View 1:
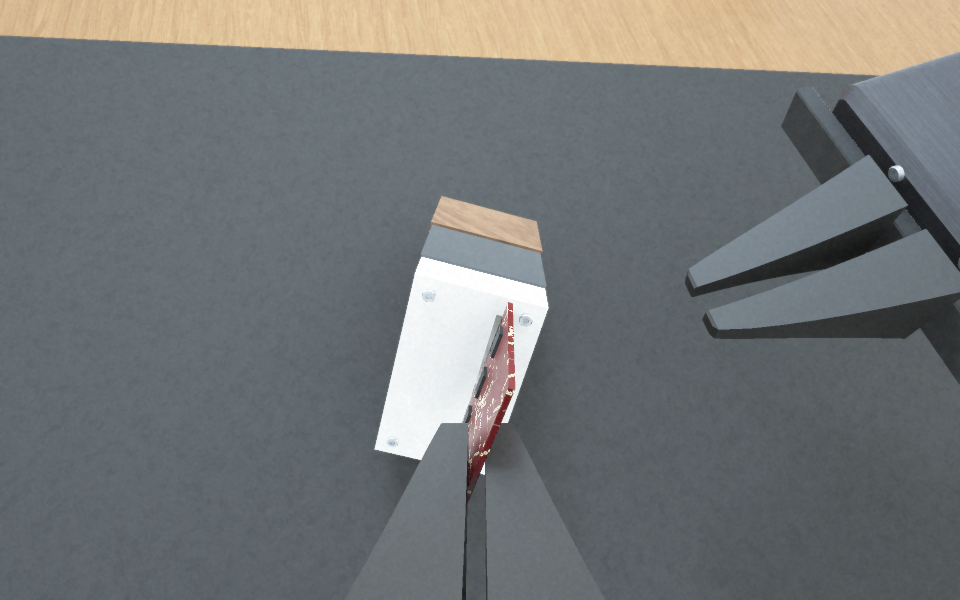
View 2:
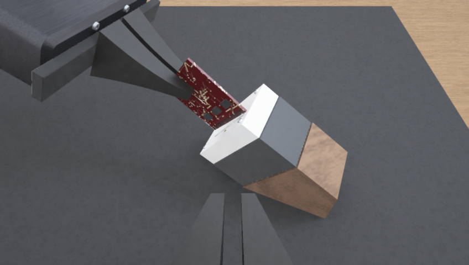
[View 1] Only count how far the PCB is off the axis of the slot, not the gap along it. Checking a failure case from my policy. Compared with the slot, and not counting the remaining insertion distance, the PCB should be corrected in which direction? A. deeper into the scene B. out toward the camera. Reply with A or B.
A
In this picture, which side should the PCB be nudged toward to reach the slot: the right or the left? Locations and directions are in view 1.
It should be nudged toward the left.
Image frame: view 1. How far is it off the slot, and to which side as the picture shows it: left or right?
1.0 mm to the right
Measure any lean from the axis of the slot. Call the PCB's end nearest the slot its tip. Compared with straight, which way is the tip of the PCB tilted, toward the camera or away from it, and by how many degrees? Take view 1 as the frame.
Away from the camera, 3.6°
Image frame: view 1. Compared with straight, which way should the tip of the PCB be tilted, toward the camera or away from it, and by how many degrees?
Toward the camera, 3.6°
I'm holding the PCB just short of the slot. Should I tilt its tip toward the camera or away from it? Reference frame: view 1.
Toward the camera.
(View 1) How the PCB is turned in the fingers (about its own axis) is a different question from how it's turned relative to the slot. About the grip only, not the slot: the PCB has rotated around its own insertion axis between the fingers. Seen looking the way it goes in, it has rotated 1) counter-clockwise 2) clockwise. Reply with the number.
2
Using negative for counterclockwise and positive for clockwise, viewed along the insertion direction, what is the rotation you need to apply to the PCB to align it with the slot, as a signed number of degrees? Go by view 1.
-3.8°
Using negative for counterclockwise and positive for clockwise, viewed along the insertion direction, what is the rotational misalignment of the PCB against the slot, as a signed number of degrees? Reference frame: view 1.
+3.8°
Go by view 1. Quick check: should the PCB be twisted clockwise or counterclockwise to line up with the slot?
counterclockwise
